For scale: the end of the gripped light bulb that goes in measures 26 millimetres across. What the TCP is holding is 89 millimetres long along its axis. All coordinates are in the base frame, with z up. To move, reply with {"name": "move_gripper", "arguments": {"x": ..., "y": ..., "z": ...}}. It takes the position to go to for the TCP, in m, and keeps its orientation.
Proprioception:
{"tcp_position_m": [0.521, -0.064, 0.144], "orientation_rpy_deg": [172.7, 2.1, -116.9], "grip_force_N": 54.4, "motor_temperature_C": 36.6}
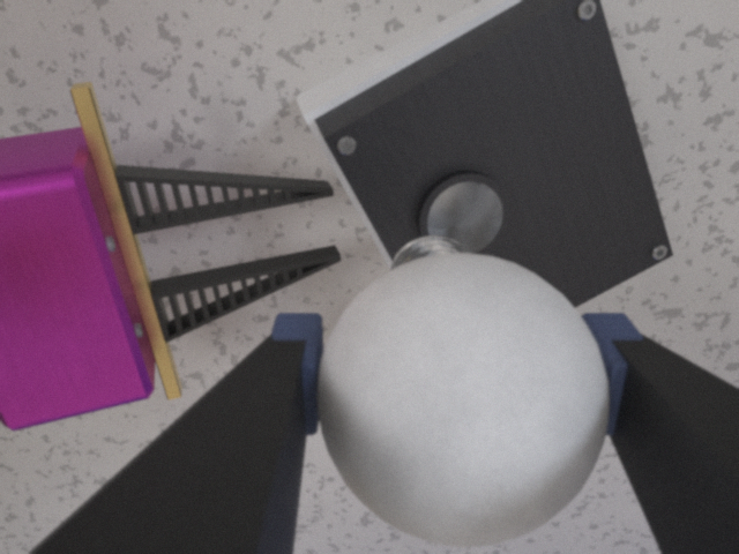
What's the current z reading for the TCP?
0.144
